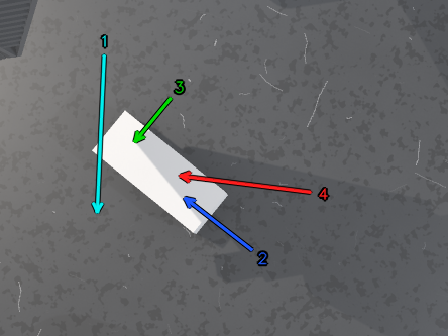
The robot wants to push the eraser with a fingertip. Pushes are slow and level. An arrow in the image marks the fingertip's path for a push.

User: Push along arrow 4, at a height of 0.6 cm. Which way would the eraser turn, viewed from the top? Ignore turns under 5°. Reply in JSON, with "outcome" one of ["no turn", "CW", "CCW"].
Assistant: {"outcome": "CW"}
